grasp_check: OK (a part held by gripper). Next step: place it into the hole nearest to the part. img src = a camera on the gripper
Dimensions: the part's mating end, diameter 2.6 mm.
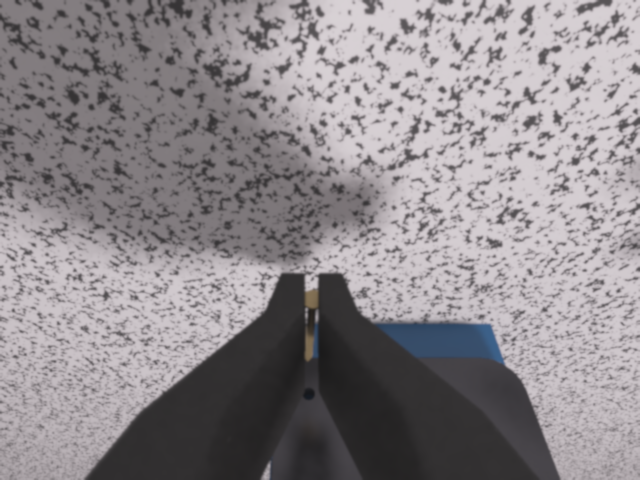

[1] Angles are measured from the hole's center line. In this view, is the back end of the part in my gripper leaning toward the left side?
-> No
